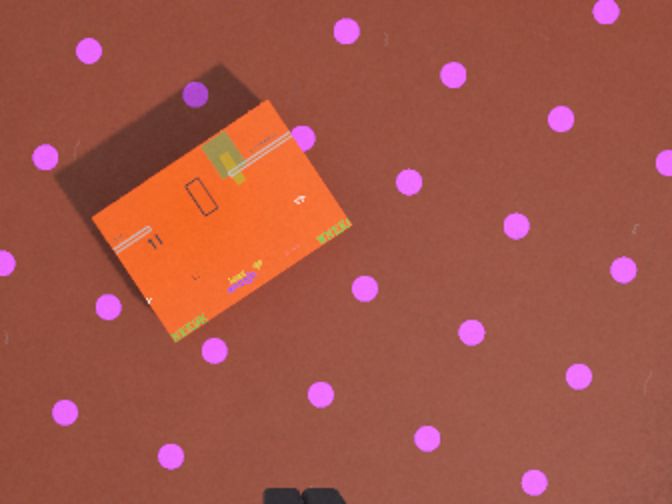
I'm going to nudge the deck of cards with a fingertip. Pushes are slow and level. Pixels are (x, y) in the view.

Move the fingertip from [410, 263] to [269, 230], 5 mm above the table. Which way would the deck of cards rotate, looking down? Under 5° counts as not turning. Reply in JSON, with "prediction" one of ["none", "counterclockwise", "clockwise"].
{"prediction": "counterclockwise"}
